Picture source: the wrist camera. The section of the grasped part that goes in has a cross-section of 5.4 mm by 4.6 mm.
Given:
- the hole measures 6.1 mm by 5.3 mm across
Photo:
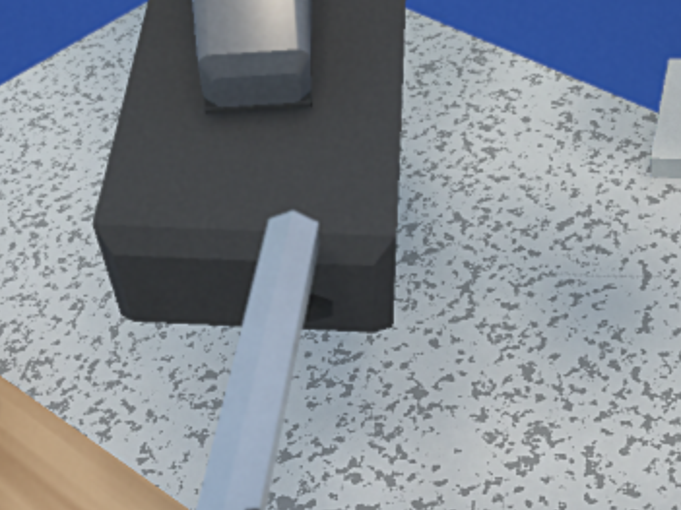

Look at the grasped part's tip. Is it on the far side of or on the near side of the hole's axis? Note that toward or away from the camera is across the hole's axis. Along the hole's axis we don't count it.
Near side

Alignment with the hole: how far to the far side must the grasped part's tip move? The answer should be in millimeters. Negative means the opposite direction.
18.9
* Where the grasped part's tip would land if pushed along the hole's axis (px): [298, 199]

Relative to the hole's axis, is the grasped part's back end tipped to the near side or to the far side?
Near side
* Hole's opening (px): [308, 307]
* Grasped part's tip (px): [295, 228]
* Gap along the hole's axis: 3.6 mm

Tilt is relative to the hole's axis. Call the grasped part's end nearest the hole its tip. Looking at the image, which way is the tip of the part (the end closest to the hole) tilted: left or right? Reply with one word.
right

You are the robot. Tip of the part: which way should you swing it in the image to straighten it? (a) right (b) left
b
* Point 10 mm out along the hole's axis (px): [300, 388]
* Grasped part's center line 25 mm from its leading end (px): [244, 453]
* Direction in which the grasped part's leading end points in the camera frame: [0.14, -0.69, 0.71]
